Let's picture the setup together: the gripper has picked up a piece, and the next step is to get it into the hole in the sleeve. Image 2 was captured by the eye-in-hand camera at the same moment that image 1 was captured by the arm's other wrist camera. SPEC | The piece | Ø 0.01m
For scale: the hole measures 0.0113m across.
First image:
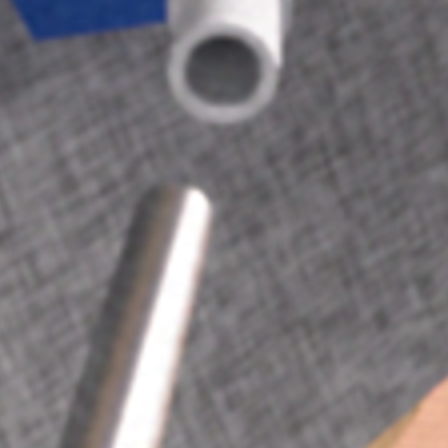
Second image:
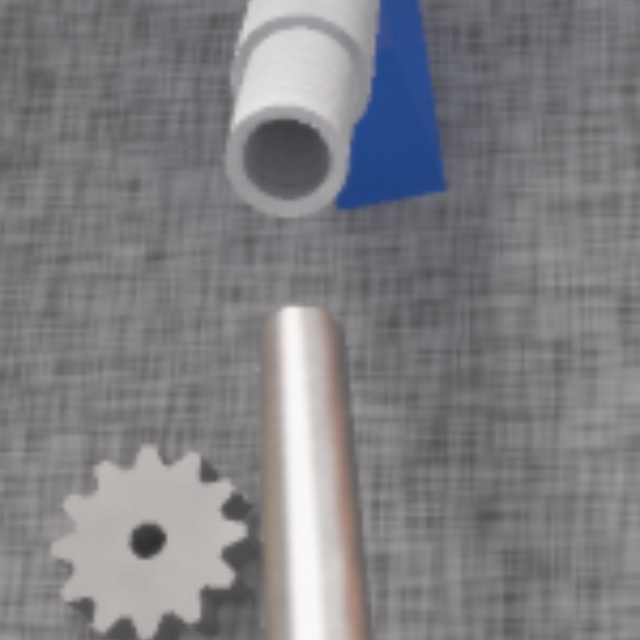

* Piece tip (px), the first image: (173, 217)
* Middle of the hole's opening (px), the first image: (223, 73)
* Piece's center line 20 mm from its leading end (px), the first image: (147, 310)
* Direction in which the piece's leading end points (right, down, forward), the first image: [0.19, -0.53, 0.83]
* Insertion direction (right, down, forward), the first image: [0.10, -0.43, 0.90]
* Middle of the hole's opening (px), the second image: (286, 161)
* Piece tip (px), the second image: (301, 342)
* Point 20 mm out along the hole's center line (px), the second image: (273, 230)
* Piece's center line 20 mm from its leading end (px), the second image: (307, 456)
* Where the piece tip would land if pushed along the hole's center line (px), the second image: (320, 204)
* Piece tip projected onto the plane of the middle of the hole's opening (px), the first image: (189, 107)

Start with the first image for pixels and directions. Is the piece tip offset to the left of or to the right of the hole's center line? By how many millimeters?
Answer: 4.2 mm left

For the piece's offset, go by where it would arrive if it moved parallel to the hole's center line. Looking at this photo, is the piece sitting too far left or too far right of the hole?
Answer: It's sitting too far left.

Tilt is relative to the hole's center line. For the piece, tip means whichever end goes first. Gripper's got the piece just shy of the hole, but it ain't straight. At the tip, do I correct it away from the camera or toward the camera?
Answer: Away

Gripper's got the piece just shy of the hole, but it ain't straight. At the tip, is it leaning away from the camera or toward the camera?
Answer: Toward

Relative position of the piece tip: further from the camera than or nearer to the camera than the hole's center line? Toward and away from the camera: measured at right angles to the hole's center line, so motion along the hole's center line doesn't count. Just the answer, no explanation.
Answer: Further

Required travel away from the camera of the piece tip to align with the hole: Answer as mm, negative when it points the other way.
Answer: -5.9

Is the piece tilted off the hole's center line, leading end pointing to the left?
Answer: No

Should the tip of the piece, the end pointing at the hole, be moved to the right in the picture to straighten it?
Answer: No
